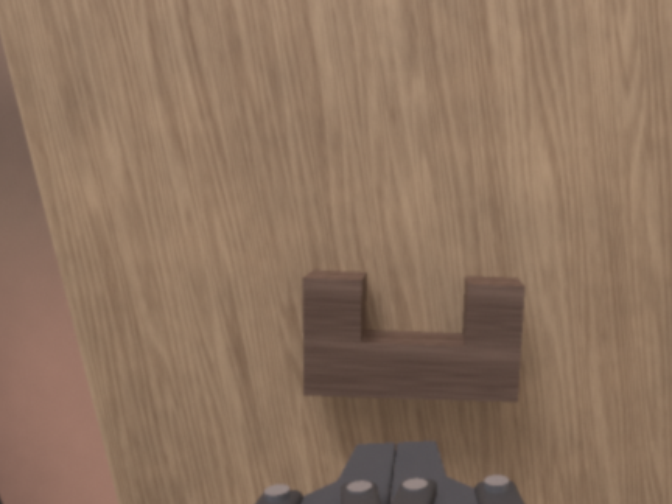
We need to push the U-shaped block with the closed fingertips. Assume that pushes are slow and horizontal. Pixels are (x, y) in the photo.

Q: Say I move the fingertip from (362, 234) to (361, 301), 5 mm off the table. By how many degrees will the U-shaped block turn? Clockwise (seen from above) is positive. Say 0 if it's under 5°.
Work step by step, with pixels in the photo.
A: In the photo, it goes mostly down.
The center of mass is at (413, 343).
The push's line passes left of the center of mass.
Pushing down, left of the center of mass, turns it counterclockwise.
Answer: -20
